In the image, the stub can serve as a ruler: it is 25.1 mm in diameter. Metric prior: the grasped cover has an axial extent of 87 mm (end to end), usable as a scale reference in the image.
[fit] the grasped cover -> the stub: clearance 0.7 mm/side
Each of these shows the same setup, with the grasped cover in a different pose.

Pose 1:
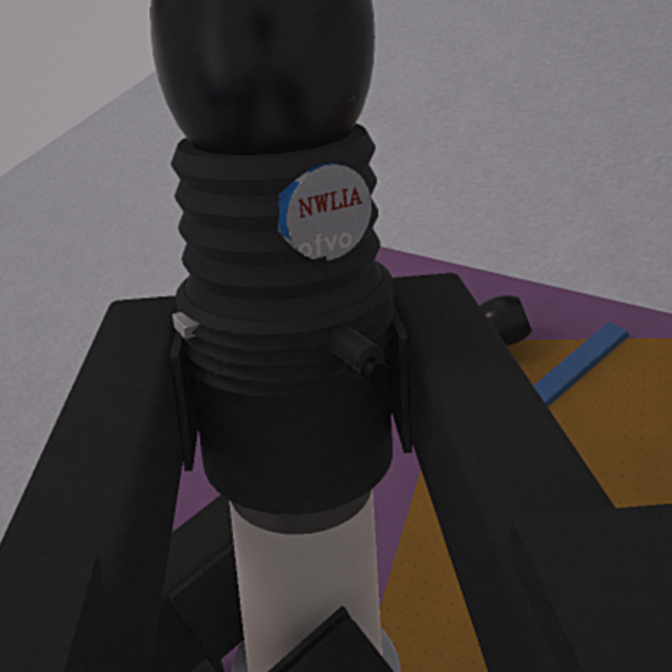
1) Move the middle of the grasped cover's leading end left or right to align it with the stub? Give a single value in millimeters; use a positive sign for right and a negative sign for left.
0
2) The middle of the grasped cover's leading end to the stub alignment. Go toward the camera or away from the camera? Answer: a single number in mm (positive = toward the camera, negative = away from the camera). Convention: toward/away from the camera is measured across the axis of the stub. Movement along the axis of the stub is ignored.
0
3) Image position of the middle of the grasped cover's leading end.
[297, 450]
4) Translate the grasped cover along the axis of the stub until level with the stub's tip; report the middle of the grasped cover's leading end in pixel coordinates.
[300, 483]
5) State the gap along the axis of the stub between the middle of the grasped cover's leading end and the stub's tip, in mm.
6

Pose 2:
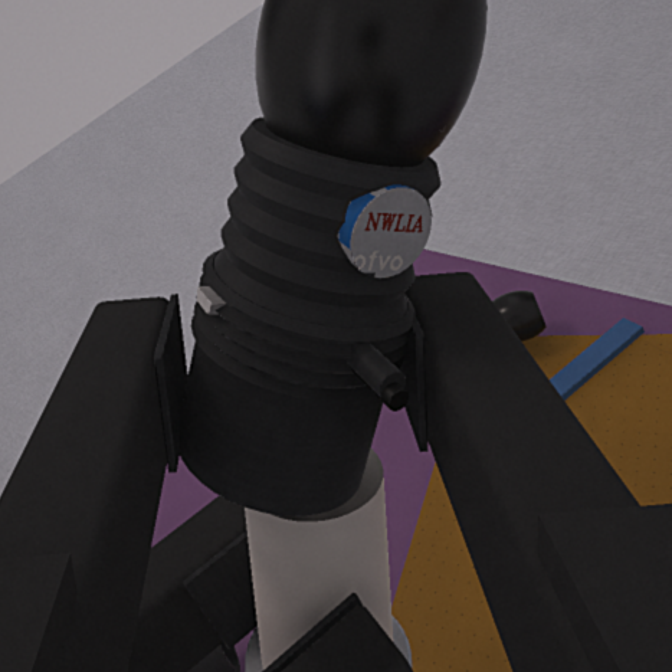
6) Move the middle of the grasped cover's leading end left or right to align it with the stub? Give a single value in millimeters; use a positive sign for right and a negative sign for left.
7
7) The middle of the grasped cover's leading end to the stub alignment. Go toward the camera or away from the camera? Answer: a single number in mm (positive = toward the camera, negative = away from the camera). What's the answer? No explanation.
-2
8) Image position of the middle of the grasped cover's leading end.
[269, 449]
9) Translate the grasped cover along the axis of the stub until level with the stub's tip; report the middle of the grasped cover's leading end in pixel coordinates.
[272, 483]
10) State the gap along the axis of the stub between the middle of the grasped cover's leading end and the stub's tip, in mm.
7

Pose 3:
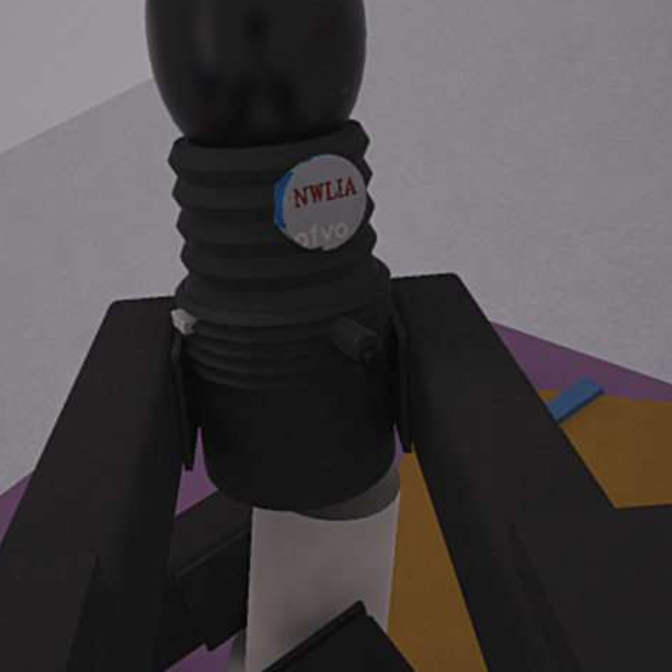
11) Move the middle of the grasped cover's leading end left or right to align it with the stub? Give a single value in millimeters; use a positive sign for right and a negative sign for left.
5
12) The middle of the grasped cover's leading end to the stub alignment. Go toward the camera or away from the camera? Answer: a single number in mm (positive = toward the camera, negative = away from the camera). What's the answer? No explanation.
-1
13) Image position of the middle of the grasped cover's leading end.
[299, 450]
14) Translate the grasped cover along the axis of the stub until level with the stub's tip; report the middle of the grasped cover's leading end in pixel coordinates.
[298, 471]
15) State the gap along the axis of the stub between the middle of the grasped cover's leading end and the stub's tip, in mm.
4

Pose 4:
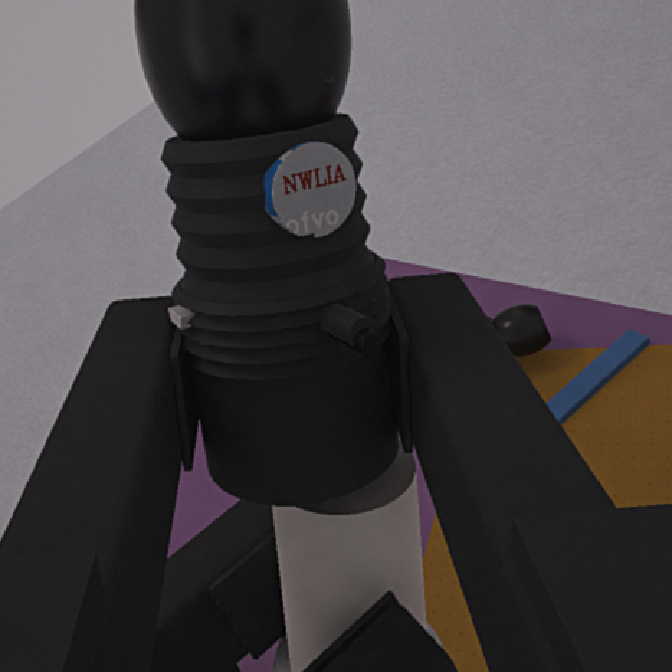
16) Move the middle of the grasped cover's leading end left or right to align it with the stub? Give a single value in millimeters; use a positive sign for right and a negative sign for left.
6
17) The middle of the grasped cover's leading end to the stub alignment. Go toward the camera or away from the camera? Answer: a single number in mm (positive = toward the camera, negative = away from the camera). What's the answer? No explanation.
0
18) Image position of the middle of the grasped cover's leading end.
[302, 448]
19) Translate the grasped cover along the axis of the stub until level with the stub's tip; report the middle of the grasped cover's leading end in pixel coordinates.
[304, 468]
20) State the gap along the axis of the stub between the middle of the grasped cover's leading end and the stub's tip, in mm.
4

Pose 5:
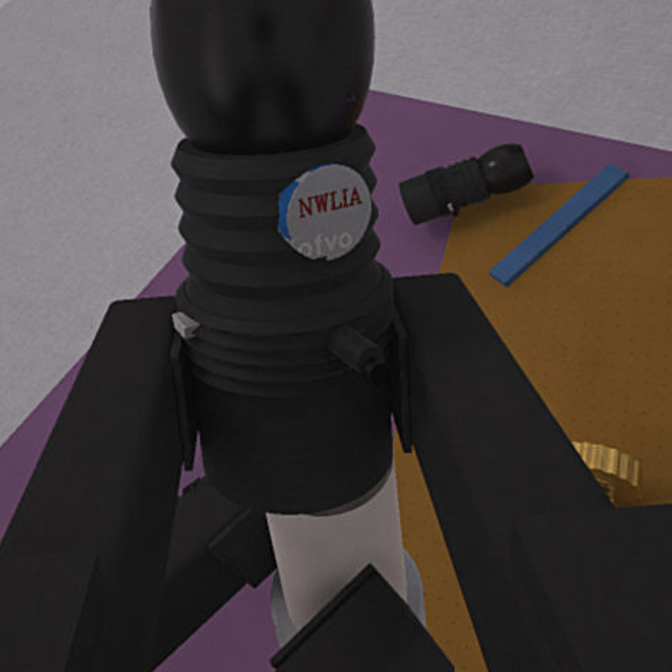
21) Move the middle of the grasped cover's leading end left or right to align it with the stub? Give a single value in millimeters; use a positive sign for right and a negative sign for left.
4
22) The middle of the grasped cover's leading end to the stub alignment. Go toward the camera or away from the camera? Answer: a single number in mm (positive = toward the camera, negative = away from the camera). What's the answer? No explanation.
-4
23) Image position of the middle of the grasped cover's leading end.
[297, 450]
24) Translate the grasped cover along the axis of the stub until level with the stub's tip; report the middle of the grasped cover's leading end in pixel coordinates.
[302, 480]
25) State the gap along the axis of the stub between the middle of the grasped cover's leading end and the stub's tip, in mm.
7

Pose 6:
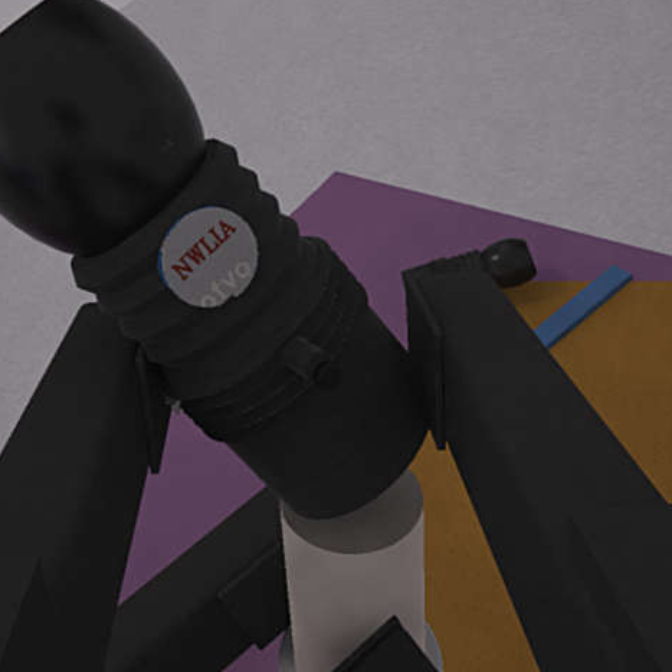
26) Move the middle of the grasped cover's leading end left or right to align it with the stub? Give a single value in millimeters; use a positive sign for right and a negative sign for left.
-1
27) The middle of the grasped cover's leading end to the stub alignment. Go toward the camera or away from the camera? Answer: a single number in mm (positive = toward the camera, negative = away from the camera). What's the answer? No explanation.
3
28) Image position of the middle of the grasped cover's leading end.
[354, 434]
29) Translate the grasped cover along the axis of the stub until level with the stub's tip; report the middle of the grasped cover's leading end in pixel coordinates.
[356, 484]
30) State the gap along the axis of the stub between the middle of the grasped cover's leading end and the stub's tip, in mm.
11
